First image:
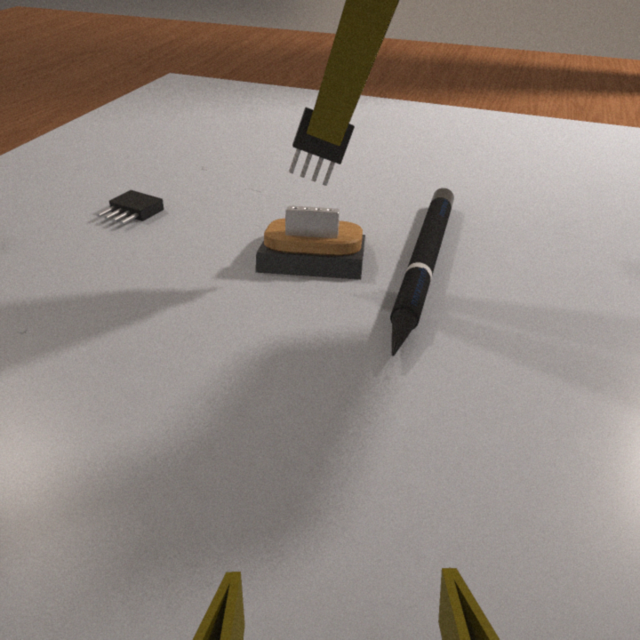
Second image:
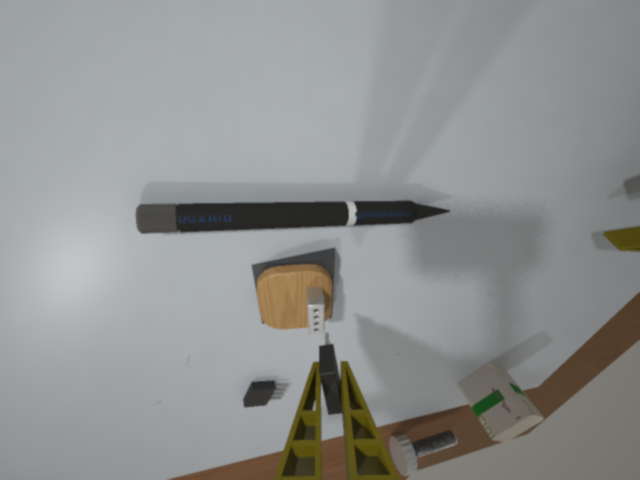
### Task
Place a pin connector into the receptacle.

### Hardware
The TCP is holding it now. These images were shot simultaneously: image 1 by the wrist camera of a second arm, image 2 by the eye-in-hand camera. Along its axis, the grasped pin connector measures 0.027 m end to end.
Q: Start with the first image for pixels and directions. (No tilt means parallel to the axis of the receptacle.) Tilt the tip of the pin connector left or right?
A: Right

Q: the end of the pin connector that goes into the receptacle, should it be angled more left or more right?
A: right

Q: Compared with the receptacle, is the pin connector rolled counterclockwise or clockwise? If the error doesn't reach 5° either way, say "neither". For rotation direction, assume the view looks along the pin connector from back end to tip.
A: counterclockwise

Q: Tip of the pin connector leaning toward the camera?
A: Yes

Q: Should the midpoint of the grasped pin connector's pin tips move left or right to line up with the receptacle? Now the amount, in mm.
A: 2.7 mm right

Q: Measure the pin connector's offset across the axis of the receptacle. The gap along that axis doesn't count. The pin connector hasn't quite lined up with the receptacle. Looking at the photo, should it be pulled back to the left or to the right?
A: It should be pulled back to the right.

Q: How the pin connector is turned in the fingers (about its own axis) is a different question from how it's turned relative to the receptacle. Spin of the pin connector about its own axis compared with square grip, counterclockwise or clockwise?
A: counterclockwise

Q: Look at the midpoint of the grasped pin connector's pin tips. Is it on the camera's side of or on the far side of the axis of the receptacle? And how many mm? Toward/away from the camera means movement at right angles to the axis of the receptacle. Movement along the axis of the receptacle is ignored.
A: 4.5 mm to the camera's side
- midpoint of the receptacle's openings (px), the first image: [312, 208]
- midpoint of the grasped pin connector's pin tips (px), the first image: [307, 179]
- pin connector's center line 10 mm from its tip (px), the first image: [315, 156]
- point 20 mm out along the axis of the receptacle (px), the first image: [314, 162]
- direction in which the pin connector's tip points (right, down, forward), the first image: [-0.34, 0.89, 0.31]
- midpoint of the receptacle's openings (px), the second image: [316, 320]
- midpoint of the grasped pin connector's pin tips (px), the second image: [329, 347]
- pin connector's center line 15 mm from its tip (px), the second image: [330, 371]
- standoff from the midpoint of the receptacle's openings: 13.8 mm
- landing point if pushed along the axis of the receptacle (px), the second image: [326, 322]
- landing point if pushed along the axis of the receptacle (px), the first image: [306, 211]
